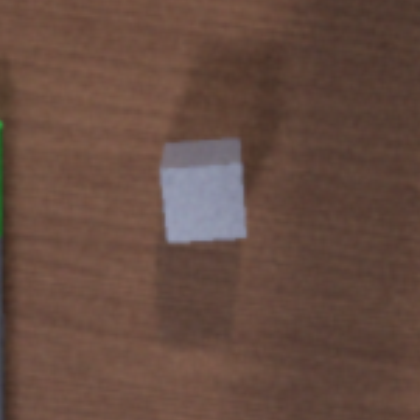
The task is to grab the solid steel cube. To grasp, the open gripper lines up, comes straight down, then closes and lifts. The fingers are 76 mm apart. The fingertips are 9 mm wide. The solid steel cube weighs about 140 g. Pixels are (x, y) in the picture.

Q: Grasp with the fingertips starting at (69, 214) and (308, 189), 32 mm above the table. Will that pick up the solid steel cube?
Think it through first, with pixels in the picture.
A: Way in: clear.
Between the pads: nothing. They close 6 mm short of it.
Answer: No
